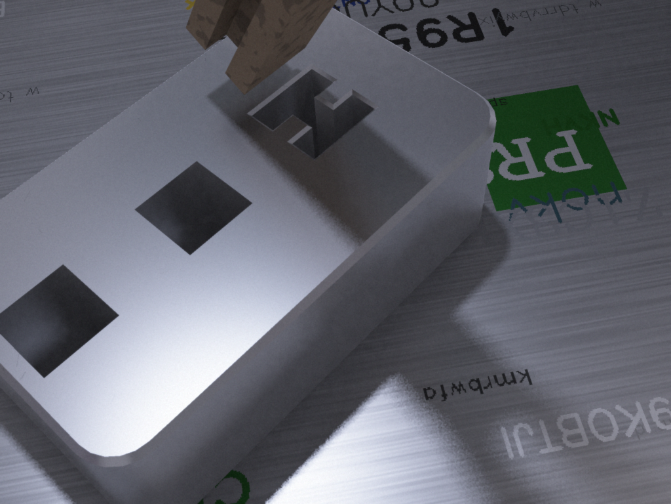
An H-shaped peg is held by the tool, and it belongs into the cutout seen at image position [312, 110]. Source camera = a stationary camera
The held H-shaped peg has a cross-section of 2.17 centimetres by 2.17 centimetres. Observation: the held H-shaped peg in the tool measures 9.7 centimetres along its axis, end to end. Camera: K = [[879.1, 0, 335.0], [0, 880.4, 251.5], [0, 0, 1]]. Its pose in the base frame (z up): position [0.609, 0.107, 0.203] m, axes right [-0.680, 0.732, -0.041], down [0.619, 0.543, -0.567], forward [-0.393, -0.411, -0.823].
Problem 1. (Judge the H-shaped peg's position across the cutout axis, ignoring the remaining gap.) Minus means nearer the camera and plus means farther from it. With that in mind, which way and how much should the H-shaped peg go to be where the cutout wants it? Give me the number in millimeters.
-15 mm
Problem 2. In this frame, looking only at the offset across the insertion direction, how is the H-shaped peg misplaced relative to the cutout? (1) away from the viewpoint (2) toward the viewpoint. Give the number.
1
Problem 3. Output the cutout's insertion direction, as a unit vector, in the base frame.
[0.00, 0.00, -1.00]
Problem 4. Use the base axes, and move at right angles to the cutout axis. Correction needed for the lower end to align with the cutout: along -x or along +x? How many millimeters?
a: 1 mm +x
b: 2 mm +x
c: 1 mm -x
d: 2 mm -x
d
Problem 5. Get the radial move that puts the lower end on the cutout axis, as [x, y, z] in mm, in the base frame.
[-1.6, 21.0, 0.0]
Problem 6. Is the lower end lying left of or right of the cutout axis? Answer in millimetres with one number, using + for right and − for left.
-15
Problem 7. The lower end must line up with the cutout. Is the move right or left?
right
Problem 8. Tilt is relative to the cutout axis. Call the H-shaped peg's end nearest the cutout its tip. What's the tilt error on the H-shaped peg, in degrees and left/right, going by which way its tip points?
18° left
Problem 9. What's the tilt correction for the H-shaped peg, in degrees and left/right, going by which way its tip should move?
18° right
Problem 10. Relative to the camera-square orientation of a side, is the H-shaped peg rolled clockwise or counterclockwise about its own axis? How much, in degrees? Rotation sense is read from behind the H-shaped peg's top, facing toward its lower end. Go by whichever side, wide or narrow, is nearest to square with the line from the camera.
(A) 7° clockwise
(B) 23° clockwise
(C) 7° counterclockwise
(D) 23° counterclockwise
B
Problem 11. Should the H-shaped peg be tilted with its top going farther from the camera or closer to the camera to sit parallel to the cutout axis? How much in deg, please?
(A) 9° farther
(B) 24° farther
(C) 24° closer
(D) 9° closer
B
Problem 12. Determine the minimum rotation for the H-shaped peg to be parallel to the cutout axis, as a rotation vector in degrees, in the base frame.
[30, -1, 0]
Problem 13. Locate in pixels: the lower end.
(245, 40)
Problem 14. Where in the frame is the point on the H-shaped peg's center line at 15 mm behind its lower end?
(259, 12)
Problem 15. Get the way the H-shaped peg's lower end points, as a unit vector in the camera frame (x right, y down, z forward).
[-0.32, 0.21, 0.92]
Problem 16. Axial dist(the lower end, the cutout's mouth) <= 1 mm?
no
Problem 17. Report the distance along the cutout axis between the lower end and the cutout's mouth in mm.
12 mm
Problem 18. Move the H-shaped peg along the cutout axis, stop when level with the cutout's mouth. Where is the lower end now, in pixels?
(251, 75)
